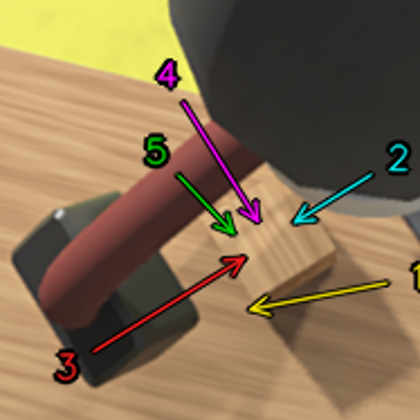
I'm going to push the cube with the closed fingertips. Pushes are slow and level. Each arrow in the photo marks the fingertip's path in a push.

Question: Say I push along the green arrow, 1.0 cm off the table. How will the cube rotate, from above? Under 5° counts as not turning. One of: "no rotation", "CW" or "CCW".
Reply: CCW
